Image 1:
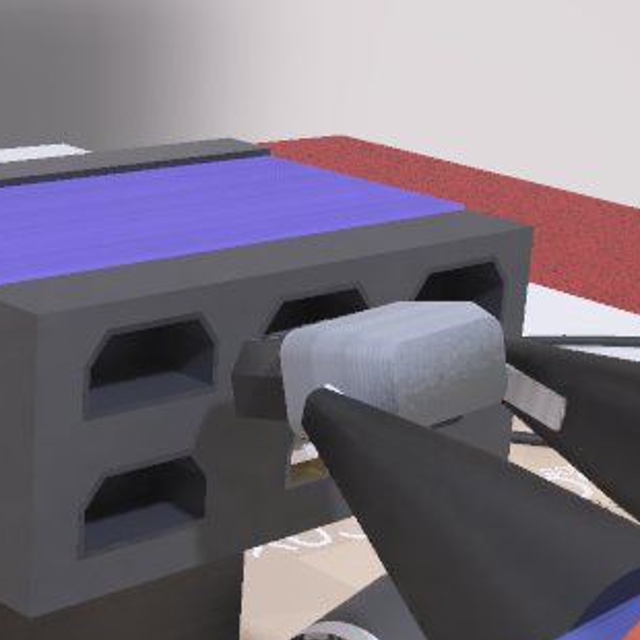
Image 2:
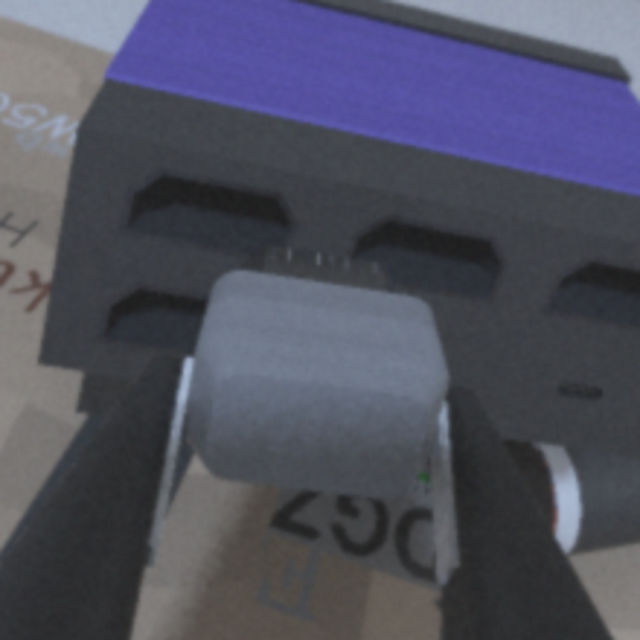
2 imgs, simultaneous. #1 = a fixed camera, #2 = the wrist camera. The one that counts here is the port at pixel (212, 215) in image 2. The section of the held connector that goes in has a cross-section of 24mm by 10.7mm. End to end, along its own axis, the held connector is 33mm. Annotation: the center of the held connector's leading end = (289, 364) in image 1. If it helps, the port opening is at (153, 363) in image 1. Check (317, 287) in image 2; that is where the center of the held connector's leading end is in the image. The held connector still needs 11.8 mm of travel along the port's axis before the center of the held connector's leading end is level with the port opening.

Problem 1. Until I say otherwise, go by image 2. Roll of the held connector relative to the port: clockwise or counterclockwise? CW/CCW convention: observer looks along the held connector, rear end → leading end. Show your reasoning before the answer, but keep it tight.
Across its leading end, its midline runs from (235, 274) to (398, 299)
Matched to the port, that would run from (236, 270) to (397, 303)
So it's rolled about 3° counterclockwise
Final answer: Counterclockwise
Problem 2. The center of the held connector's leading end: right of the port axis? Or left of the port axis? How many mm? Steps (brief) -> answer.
Leading end at (317, 287), port at (212, 215)
Gap along the axis ≈ 11.8 mm
Pushed straight in, it lands at (319, 236)
Its miss has a component of 108.8 px right
Scale that way ≈ 6.44 px/mm
Offset = 108.8 / 6.44 = 16.9 mm
Final answer: Right, 16.9 mm
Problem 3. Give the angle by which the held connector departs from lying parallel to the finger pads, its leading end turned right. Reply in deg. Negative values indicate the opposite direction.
2
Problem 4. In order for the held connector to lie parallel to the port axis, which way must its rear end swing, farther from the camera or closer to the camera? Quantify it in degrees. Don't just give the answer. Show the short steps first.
If it were straight, the held connector would be seen about 40° from end-on
It's seen about 27° from end-on
Its rear end leans 40 - 27 = 13° closer to the camera, so its leading end points farther from the camera
Final answer: Farther, 13 deg
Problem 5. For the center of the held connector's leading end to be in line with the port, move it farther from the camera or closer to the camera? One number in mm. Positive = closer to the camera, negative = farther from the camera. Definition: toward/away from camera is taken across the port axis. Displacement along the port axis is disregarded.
1.9
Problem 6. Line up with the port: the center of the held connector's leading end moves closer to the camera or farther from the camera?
Closer
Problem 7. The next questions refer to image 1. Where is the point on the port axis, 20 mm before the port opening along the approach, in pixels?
(245, 398)
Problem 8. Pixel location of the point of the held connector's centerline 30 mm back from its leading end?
(435, 371)
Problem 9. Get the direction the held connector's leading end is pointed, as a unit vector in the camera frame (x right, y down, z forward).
[-0.66, -0.05, 0.75]
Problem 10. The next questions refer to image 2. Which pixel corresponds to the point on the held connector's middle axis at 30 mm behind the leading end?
(317, 418)
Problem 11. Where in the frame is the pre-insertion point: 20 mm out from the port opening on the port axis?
(191, 306)
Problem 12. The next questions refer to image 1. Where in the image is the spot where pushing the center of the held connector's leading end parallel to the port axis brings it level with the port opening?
(236, 345)
